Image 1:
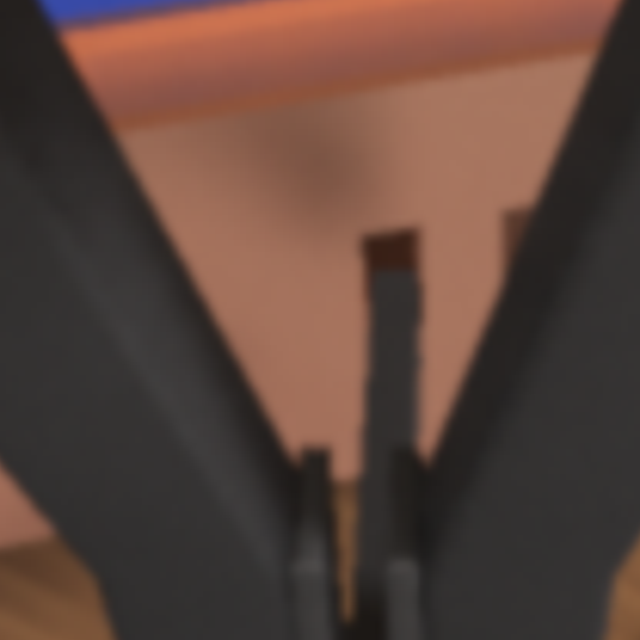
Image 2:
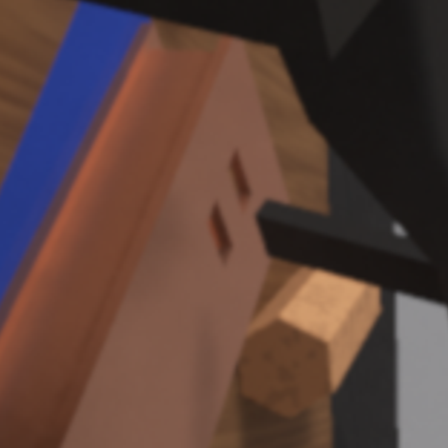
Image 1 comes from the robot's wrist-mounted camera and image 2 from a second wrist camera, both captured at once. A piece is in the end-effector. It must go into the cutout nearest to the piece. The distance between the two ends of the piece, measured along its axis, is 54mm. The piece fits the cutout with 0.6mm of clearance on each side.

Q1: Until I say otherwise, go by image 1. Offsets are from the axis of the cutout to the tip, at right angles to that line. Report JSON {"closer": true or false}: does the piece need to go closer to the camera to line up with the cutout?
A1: {"closer": false}
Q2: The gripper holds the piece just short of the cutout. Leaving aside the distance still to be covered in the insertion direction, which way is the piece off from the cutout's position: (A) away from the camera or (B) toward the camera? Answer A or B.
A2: B
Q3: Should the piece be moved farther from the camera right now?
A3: Yes
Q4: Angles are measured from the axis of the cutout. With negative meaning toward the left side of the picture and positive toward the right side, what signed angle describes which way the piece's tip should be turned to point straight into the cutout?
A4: -15°
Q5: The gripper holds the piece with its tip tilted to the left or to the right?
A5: The tip is tilted to the right.
